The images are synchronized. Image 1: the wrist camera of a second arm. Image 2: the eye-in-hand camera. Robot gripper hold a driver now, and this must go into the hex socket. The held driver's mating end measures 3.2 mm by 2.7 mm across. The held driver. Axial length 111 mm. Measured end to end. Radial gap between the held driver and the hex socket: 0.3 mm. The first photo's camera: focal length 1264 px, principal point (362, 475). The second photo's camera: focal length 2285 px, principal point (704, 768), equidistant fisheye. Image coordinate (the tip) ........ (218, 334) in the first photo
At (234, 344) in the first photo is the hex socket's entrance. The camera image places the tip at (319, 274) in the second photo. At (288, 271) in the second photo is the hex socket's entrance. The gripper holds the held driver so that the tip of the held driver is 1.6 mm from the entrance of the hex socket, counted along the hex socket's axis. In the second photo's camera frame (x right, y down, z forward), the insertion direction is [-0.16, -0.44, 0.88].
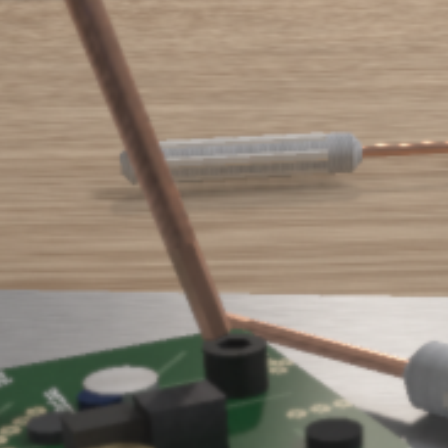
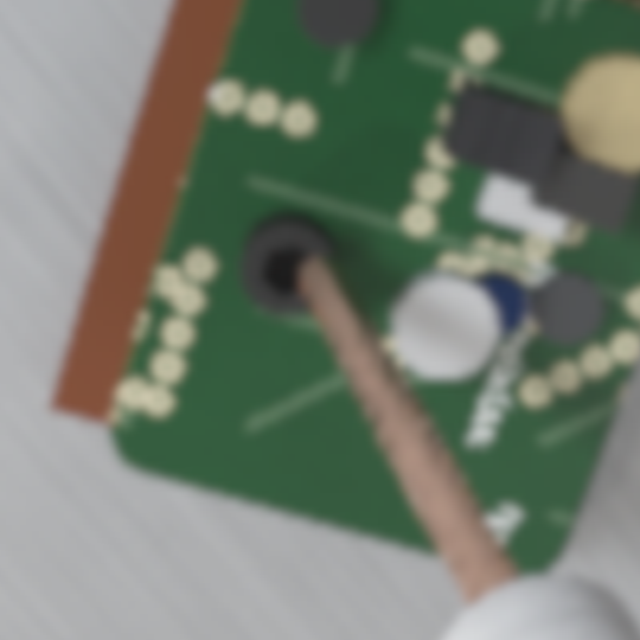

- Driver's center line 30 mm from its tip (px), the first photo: (98, 38)
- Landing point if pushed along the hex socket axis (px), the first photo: (219, 349)
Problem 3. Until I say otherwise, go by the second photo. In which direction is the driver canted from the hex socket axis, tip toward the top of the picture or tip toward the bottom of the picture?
Up
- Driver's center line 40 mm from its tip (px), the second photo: (490, 584)
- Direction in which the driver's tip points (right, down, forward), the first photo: [0.31, 0.85, 0.44]
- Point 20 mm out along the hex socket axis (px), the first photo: (221, 146)
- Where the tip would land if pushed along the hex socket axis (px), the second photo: (319, 268)
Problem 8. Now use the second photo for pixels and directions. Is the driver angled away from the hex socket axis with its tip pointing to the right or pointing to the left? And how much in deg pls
Left, 12.2°
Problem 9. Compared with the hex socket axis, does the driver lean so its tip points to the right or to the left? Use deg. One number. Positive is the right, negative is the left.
-12.2
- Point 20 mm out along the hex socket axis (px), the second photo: (284, 350)
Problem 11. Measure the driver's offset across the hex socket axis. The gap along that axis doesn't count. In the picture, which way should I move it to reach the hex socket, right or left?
left
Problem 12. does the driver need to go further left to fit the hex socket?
yes
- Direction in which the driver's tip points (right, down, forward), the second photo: [-0.36, -0.58, 0.73]
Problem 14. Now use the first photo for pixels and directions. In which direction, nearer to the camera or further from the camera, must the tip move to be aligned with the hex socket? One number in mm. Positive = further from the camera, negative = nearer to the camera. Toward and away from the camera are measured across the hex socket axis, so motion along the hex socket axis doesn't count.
1
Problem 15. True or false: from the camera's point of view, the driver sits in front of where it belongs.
True
